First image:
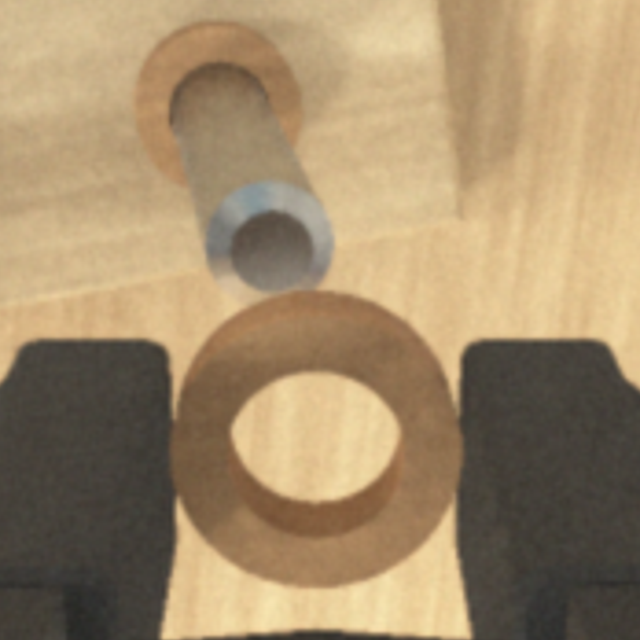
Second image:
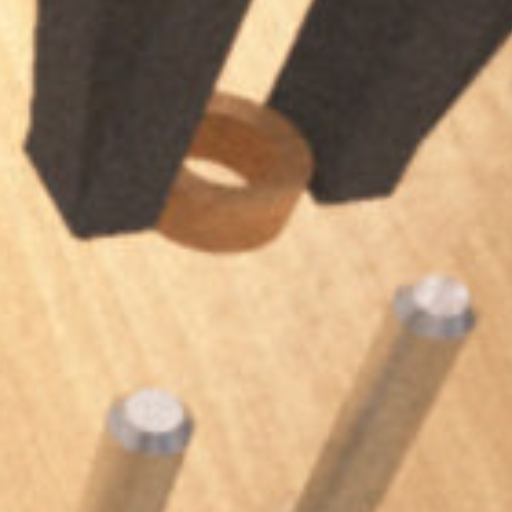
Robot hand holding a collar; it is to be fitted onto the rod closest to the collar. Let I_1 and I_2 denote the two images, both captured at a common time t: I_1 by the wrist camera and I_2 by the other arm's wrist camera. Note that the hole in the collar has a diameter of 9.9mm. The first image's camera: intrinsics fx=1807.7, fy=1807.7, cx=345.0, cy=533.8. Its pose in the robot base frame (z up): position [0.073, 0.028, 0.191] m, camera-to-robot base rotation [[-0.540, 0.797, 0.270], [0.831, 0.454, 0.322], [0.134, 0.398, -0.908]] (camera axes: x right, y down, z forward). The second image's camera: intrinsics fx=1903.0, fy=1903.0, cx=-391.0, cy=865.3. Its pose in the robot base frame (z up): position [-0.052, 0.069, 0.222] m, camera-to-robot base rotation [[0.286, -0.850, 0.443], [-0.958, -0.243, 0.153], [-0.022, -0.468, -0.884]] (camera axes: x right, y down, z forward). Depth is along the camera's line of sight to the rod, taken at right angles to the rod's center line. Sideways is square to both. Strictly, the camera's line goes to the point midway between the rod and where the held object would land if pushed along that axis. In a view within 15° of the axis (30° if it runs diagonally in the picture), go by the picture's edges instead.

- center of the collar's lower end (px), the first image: [315, 423]
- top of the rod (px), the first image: [272, 251]
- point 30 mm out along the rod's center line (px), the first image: [324, 390]
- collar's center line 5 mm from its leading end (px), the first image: [315, 454]
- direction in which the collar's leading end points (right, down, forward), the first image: [-0.02, -0.40, 0.91]
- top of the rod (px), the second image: [154, 410]
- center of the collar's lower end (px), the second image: [203, 195]
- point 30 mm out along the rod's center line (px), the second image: [230, 187]
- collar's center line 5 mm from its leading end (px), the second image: [223, 152]
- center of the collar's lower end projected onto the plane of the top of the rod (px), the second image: [141, 387]
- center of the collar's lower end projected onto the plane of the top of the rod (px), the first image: [272, 298]

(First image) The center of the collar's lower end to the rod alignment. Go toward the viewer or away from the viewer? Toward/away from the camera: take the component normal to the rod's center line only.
toward

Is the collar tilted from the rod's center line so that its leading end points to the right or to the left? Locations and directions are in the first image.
right

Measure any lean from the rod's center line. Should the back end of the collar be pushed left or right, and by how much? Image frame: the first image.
Right, 6°

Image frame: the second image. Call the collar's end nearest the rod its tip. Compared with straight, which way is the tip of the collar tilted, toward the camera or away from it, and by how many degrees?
Toward the camera, 4°

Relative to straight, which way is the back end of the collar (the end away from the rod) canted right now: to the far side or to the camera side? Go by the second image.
Far side

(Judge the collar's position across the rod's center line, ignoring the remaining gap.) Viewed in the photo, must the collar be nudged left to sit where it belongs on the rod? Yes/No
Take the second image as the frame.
No

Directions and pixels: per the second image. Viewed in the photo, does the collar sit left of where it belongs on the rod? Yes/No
Yes
